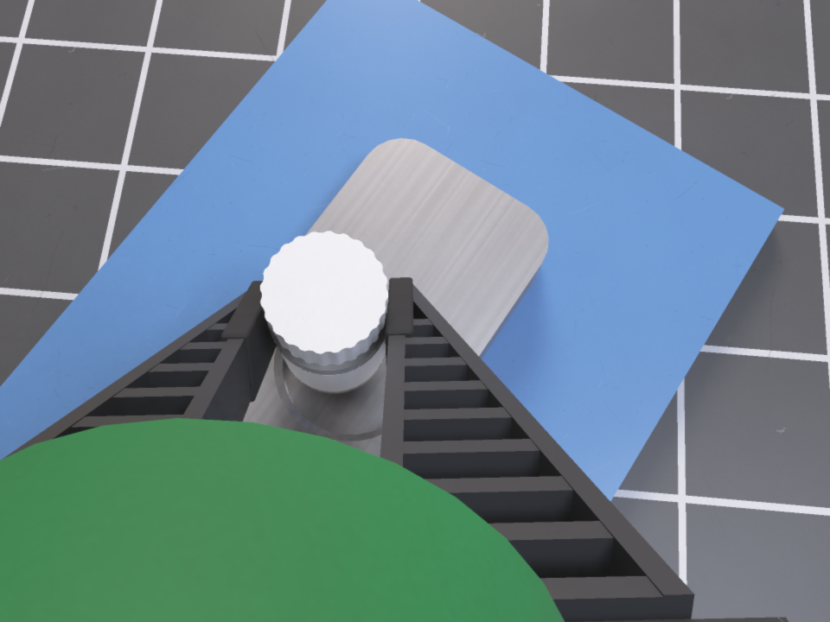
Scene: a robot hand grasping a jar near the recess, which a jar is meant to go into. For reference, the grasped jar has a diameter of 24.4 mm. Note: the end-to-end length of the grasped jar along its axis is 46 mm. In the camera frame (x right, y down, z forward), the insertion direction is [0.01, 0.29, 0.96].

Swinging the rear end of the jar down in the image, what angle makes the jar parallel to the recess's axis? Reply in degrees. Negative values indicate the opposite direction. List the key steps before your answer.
Leading end at (335,344)
30 mm back along its center line: (328,312)
If it were straight, that would be at (318,307)
The difference has a component of 4.9 px down in the image
At about 4.76 px/mm, that's 4.9 / 4.76 = 1.0 mm
Its rear end leans asin(1.0 / 30) = 2° that way, so its leading end points up in the image
Answer: -2

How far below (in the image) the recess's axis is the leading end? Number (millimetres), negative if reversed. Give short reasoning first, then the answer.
Leading end at (335,344), recess at (351,362)
Gap along the axis ≈ 2.6 mm
Pushed straight in, it lands at (336,346)
Its miss has a component of 16.1 px up in the image
Scale that way ≈ 4.04 px/mm
Offset = 16.1 / 4.04 = 4.0 mm
Answer: -4.0

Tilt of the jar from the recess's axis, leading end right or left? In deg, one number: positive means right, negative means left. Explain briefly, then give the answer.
Leading end at (335,344)
30 mm back along its center line: (328,312)
If it were straight, that would be at (318,307)
The difference has a component of 10.0 px right
At about 4.96 px/mm, that's 10.0 / 4.96 = 2.0 mm
Its rear end leans asin(2.0 / 30) = 4° that way, so its leading end points left
Answer: -4
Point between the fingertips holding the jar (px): (334,308)
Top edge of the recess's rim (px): (353,295)
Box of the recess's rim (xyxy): [281, 295, 422, 433]
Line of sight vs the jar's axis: 12°
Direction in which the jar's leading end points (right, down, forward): [-0.06, 0.25, 0.97]
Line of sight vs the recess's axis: 14°
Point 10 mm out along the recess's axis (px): (347,353)
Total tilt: 4°
